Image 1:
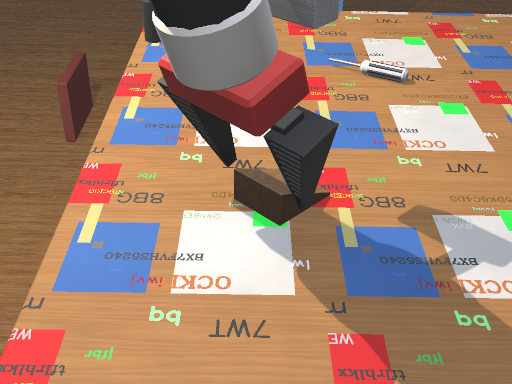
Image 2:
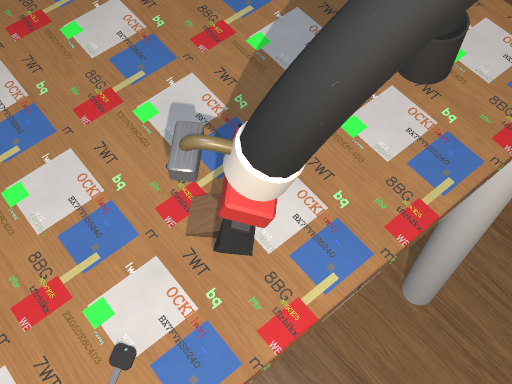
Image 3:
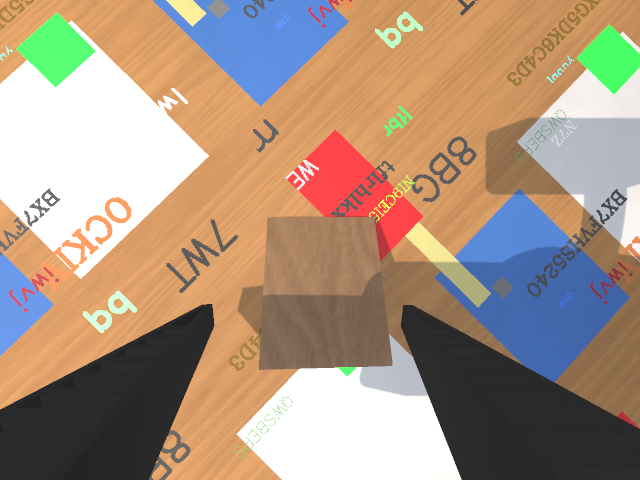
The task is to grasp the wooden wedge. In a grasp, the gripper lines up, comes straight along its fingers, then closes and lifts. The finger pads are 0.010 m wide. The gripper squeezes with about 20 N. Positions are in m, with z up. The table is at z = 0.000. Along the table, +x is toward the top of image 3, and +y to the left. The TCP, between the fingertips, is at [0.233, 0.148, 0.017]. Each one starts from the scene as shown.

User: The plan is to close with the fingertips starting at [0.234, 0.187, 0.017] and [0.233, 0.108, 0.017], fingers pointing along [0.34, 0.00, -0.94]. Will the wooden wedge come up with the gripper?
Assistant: Yes

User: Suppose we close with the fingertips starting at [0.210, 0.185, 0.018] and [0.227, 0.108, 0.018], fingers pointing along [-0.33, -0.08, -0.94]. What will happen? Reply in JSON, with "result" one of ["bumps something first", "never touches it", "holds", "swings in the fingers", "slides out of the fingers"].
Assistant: {"result": "holds"}

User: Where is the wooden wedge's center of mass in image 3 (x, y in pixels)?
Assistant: [323, 301]
